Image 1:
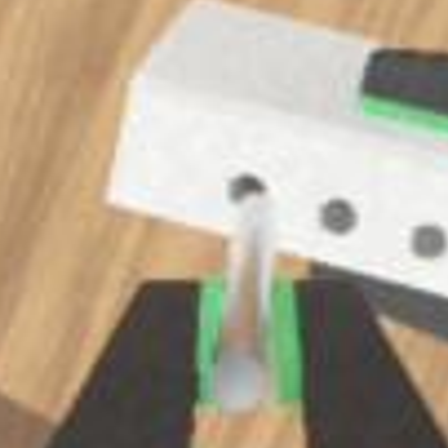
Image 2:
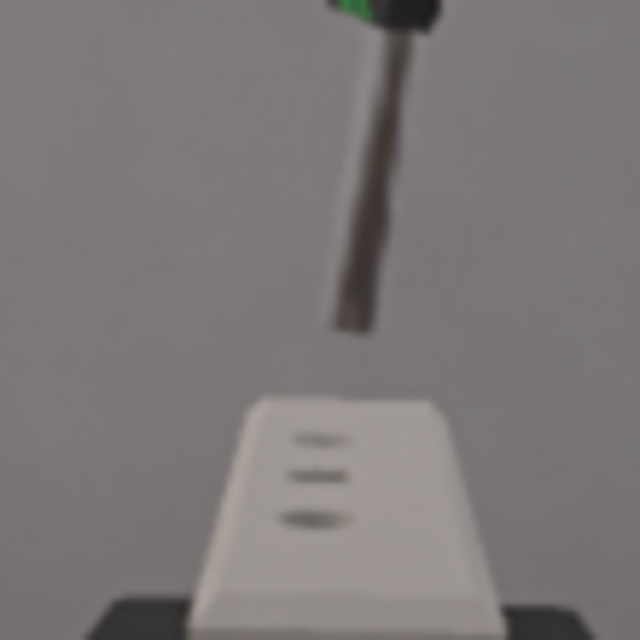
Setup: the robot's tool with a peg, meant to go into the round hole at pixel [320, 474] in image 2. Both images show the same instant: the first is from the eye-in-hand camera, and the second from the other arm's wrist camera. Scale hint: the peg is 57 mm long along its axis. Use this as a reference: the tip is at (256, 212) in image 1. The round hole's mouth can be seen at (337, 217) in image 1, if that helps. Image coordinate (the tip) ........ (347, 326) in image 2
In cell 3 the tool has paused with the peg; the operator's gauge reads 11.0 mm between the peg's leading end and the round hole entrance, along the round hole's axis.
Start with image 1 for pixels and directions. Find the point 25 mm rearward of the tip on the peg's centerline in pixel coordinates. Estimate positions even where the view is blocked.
(250, 269)
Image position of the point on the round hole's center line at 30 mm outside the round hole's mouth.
(323, 311)
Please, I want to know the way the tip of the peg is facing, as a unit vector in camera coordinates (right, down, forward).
[0.06, -0.13, 0.99]
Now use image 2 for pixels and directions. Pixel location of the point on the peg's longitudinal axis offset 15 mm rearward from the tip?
(374, 163)
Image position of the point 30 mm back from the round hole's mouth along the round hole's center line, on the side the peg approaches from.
(327, 118)
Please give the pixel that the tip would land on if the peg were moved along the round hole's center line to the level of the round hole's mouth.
(344, 445)
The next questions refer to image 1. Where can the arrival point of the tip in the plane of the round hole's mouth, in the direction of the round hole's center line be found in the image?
(265, 183)
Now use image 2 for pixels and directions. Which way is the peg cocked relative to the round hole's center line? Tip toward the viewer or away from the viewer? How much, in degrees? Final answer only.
3° away
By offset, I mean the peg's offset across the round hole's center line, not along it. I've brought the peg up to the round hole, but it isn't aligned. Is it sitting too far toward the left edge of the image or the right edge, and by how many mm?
The right edge, 2.1 mm
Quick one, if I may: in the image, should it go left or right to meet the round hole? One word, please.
left
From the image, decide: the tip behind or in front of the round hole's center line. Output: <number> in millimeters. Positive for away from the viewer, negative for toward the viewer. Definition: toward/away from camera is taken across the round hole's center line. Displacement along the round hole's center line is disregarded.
11.2
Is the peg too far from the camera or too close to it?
Too far from the camera, by 11.2 mm.
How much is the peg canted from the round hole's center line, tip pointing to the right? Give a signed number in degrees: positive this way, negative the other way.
-8
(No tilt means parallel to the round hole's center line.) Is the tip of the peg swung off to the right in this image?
No.
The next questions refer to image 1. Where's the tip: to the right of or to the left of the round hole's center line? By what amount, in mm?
11.1 mm left
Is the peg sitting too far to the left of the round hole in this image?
Yes
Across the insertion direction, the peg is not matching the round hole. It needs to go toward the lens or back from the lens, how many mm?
Back from the lens, 2.5 mm.
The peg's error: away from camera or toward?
Toward the camera.
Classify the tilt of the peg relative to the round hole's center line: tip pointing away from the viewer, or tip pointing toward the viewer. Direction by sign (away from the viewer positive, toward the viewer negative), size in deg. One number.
8
